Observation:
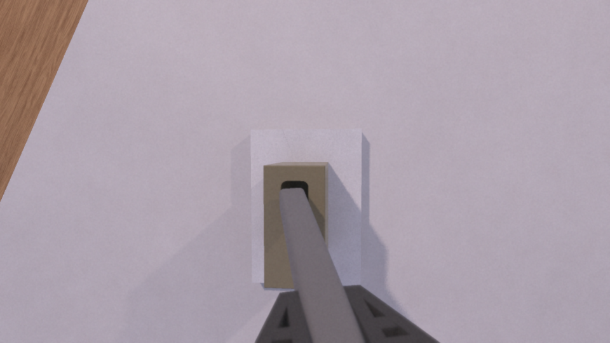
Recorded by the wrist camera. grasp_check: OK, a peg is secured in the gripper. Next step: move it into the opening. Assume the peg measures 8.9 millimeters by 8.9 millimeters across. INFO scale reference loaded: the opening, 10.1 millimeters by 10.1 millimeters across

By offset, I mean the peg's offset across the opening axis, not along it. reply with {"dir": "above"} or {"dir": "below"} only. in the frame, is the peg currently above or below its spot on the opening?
{"dir": "below"}
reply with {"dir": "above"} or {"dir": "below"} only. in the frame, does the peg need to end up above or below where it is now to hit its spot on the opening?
{"dir": "above"}
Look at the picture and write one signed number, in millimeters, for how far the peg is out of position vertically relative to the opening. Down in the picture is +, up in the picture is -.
+2 mm
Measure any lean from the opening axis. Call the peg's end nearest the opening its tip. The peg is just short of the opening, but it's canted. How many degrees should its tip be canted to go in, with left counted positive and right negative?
-13°
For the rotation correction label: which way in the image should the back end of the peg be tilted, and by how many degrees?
Left, 13°
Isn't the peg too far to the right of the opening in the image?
No
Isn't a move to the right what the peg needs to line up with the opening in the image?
Yes
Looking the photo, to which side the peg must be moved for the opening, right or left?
Right
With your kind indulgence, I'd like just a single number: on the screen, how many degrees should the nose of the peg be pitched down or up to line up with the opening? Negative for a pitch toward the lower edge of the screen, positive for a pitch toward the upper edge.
-13°
